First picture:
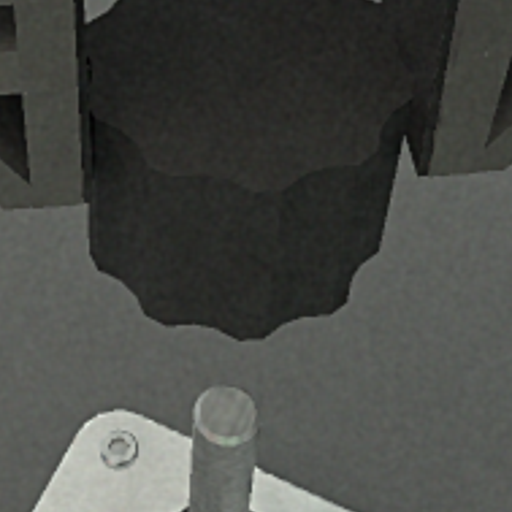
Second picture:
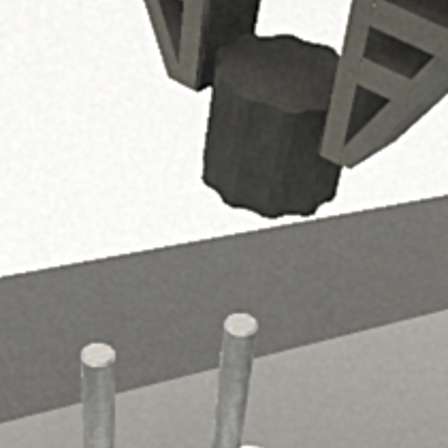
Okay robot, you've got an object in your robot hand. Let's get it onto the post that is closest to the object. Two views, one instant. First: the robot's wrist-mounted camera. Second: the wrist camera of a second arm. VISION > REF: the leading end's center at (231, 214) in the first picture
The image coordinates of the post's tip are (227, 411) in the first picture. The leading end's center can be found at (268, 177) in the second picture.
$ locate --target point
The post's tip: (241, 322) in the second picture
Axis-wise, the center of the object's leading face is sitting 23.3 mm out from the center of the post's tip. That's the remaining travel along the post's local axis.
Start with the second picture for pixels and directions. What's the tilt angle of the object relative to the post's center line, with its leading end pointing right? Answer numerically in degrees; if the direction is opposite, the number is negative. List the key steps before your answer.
Leading end at (268, 177)
10 mm back along its center line: (282, 108)
If it were straight, that would be at (277, 109)
The difference has a component of 4.1 px right
At about 7.49 px/mm, that's 4.1 / 7.49 = 0.5 mm
Its rear end leans asin(0.5 / 10) = 3° that way, so its leading end points left
Final answer: -3
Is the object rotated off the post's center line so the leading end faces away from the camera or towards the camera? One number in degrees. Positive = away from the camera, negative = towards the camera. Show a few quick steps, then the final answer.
If it were straight, the object would be seen about 56° from end-on
It's seen about 59° from end-on
Its rear end leans 59 - 56 = 3° away from the camera, so its leading end points towards the camera
Final answer: -3
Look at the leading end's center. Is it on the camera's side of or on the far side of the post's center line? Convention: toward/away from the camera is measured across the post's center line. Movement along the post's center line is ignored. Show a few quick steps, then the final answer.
The second picture: leading end at (268, 177), post at (241, 322)
The first picture: leading end at (231, 214), post at (227, 411)
Let g be the gap along the axis, d the offset away from the second picture's camera, and s the offset to the right in the second picture
s ≈ 1.2 mm
In the second picture it looks 19.6 mm out along the axis: 0.76 g + 0.64 d = 19.6
In the first picture it looks -1.0 mm across the axis (right is positive): -0.69 d + 0.73 s = -1.0
Solving: g = 23.5 mm, d = 2.7 mm
Final answer: far side
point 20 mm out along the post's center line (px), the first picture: (240, 278)
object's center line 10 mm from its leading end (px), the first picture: (240, 115)
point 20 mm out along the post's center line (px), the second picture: (255, 209)
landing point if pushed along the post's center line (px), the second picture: (250, 311)
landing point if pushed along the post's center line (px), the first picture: (218, 377)
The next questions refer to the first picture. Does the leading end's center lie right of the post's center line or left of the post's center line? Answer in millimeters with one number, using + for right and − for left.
-0.9
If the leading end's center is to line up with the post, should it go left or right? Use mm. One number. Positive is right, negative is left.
0.9
